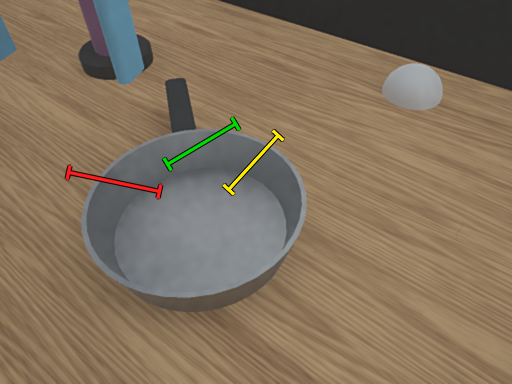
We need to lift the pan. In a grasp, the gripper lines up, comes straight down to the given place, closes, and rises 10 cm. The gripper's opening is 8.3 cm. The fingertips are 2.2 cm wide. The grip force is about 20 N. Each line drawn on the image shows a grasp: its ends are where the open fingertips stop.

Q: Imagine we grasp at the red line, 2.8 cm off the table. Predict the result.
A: It swings in the fingers, since they grip too far from its center of mass.
